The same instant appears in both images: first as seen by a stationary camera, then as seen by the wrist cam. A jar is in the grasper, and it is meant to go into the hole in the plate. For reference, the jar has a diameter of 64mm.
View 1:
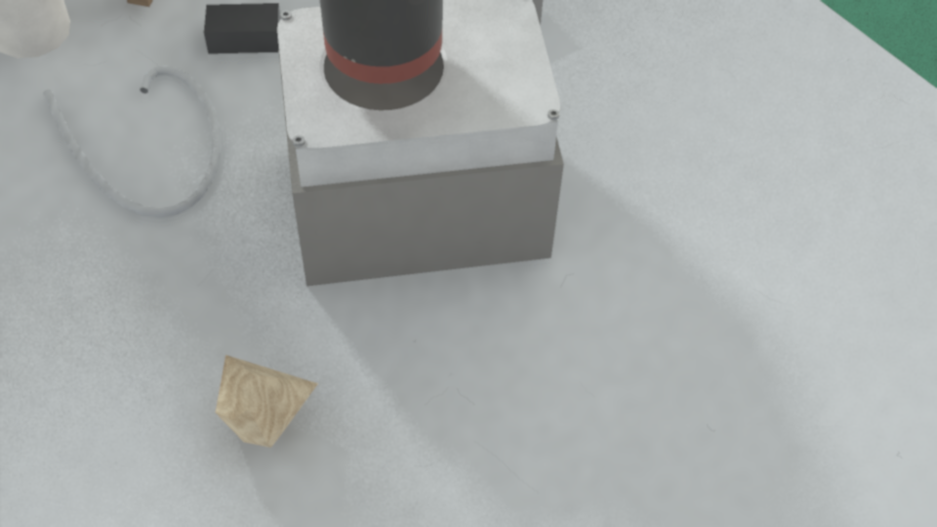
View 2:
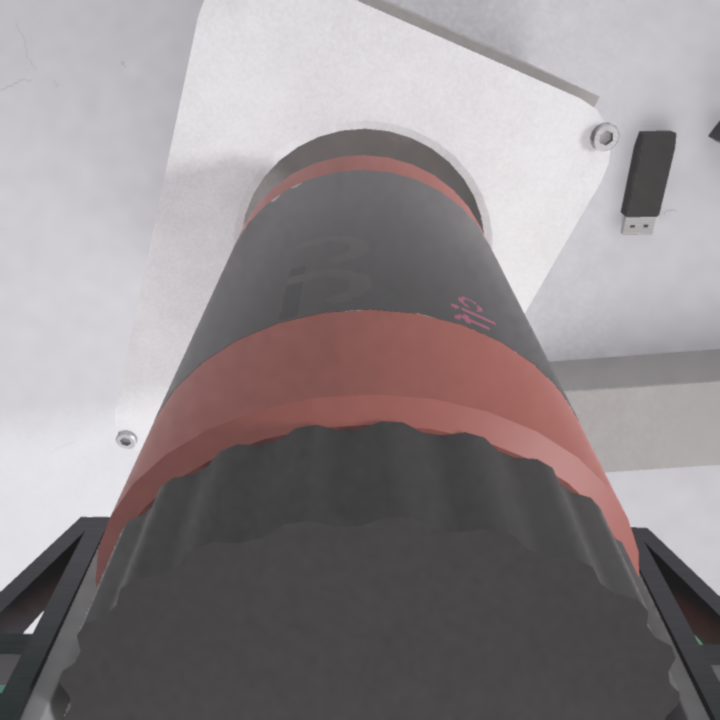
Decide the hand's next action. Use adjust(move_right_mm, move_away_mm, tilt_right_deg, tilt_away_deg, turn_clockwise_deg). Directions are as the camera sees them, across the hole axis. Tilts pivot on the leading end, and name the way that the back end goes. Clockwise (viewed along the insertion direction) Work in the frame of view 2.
adjust(0.5, -0.3, 0, 0, 0)
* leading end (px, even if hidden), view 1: x=383, y=42
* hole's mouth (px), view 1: x=383, y=64
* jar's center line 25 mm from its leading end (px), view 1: x=382, y=8
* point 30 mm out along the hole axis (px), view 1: x=381, y=24
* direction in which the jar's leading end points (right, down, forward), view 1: [-0.02, 0.57, 0.82]
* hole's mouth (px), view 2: x=363, y=257
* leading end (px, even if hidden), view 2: x=361, y=283
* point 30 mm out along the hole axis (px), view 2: x=364, y=305
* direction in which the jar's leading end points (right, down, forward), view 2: [0.00, -0.53, 0.85]
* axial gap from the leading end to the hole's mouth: 17 mm
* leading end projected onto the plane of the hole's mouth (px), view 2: x=361, y=258
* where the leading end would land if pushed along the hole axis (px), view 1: x=384, y=64

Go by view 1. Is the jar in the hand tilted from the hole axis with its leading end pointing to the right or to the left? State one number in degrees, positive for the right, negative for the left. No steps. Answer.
0

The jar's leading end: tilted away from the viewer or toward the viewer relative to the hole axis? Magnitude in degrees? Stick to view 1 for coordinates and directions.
0 degrees
